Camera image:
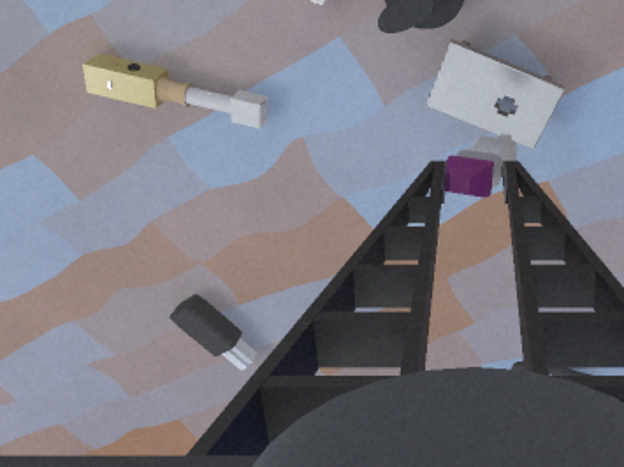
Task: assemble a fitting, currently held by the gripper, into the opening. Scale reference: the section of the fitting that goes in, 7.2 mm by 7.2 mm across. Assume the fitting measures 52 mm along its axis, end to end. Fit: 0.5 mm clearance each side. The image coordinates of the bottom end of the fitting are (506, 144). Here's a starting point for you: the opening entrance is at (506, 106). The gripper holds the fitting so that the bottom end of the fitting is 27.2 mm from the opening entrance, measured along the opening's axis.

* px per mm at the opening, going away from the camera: 2.3
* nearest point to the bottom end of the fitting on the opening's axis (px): (498, 143)
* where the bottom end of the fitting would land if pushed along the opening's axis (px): (513, 107)

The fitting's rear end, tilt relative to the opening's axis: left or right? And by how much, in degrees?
12° left

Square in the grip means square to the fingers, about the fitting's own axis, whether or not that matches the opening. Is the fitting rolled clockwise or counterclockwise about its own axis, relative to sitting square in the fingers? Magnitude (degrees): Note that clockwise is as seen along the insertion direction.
4° clockwise

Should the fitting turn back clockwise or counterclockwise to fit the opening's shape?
clockwise

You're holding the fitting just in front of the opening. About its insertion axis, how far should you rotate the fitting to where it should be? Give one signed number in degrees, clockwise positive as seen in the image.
+21°

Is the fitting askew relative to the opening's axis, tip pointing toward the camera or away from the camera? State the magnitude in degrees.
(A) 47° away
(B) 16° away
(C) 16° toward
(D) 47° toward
B

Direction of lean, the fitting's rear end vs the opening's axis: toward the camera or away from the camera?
toward
